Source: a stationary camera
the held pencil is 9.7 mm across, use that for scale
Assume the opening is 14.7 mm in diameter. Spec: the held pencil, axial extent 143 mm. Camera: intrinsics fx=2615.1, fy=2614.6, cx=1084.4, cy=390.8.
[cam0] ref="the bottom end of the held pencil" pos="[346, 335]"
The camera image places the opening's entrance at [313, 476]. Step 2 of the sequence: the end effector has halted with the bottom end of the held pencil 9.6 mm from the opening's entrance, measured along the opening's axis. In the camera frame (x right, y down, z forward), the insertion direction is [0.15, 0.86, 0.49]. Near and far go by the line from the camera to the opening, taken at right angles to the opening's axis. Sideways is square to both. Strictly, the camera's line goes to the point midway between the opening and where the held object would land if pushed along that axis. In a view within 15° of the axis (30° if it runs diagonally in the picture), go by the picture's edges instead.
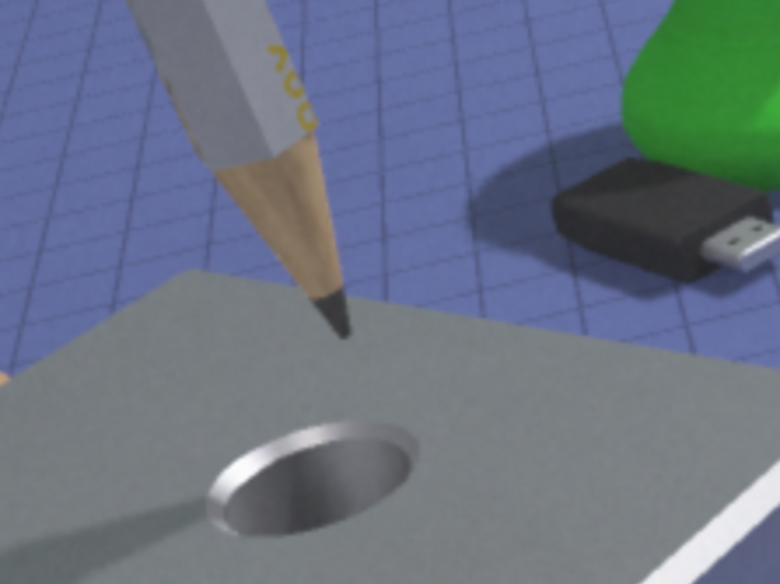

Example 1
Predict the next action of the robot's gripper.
Tilt the held pencil's upper end 5.2 degrees right, pivoting on its bottom. Move the held pencil 6 mm left and 2 mm toward the camera. Then guide it straight in.
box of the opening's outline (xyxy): [219, 427, 407, 529]
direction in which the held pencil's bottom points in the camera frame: [0.23, 0.82, 0.52]
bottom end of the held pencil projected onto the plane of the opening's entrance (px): [381, 441]
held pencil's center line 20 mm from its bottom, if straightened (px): [267, 100]
